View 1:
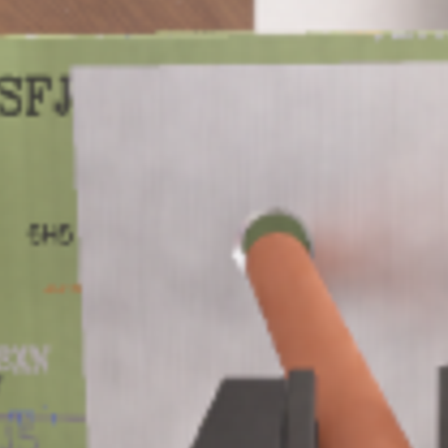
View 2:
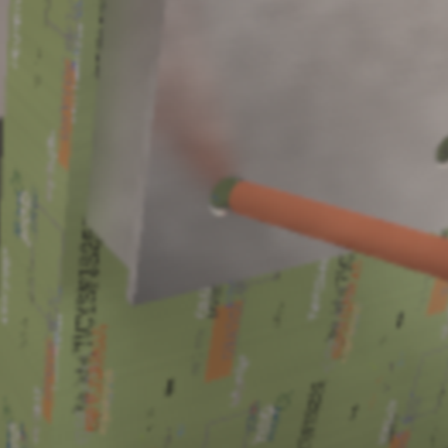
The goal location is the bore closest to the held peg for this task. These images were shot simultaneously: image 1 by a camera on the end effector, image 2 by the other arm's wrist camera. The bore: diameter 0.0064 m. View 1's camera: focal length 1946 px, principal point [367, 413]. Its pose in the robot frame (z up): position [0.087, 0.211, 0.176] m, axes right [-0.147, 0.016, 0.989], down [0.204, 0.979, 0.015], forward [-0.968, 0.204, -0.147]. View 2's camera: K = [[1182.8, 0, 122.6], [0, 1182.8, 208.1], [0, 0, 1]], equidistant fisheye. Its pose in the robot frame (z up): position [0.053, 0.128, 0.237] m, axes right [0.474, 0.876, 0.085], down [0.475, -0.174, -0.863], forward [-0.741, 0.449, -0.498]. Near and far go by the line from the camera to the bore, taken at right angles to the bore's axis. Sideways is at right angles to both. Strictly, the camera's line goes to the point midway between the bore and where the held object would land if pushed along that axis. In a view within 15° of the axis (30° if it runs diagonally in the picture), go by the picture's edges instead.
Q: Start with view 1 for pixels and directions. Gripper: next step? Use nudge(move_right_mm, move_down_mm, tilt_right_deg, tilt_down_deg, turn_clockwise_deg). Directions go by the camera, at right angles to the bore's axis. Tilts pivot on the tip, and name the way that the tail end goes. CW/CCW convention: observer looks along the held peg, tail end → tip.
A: nudge(-0.8, -1.1, -16, -5, 0)
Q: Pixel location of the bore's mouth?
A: [274, 248]
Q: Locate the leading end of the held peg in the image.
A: [277, 264]
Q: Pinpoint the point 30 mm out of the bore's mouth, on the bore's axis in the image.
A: [197, 296]
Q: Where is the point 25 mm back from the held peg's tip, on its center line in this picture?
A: [307, 331]
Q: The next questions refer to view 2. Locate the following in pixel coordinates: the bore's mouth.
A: [228, 195]
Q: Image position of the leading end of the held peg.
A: [243, 197]
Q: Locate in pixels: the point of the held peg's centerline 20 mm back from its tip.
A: [324, 222]
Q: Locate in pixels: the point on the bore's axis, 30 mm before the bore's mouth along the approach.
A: [335, 288]
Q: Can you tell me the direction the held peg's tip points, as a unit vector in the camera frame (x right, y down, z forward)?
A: [-0.55, -0.20, 0.81]
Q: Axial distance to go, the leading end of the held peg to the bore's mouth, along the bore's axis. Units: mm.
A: 2.7 mm
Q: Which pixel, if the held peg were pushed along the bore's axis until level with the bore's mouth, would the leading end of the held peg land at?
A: [234, 190]
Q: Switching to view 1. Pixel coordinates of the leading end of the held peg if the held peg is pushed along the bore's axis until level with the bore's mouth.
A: [282, 260]
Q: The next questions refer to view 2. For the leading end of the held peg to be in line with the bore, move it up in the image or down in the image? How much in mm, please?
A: 1.3 mm down
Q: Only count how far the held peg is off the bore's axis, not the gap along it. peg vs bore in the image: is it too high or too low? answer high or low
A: high
